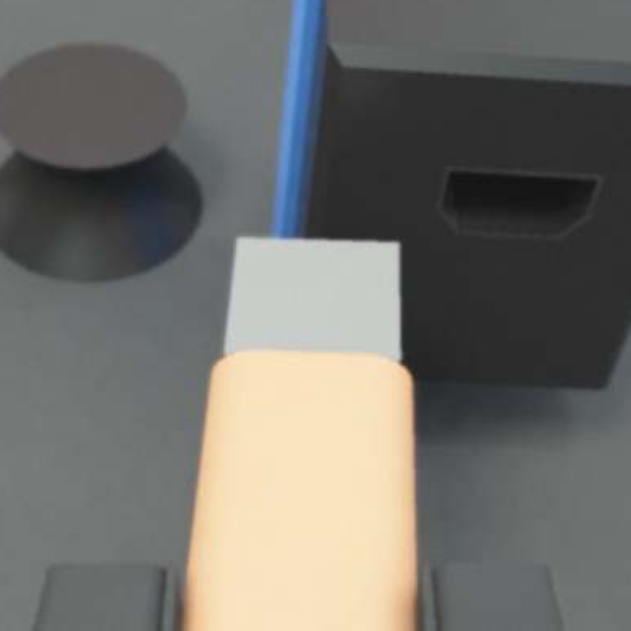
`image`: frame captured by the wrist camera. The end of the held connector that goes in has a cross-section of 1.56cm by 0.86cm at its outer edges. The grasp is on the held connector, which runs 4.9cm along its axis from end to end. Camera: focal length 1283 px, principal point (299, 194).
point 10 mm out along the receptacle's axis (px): (527, 273)
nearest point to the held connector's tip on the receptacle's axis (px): (529, 284)
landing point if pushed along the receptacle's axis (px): (316, 189)
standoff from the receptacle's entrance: 11.5 mm
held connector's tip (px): (317, 269)
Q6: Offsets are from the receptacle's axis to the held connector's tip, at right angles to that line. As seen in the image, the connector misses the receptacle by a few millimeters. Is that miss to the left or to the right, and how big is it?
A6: To the left, 20.9 mm
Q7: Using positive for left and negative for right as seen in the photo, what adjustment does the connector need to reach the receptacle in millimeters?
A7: -20.9 mm
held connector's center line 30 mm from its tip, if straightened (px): (321, 534)
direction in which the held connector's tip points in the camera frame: [0.05, -0.68, 0.73]
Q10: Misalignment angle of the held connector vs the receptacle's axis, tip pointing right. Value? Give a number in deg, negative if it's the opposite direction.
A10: 3
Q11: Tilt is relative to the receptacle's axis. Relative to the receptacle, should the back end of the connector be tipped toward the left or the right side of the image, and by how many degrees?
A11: Toward the right side, 3 degrees
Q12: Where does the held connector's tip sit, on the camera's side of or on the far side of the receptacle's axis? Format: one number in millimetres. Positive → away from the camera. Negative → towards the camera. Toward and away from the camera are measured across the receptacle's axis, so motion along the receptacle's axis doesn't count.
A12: -5.0
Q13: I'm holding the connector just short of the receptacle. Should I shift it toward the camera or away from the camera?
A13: I should shift it away from the camera.
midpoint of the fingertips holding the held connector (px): (299, 623)
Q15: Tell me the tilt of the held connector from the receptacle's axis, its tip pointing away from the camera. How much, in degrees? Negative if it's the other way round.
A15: 1
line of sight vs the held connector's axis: 46 deg
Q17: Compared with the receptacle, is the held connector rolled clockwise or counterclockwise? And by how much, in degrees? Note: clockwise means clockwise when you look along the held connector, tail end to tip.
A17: counterclockwise, 5 deg
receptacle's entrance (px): (515, 204)
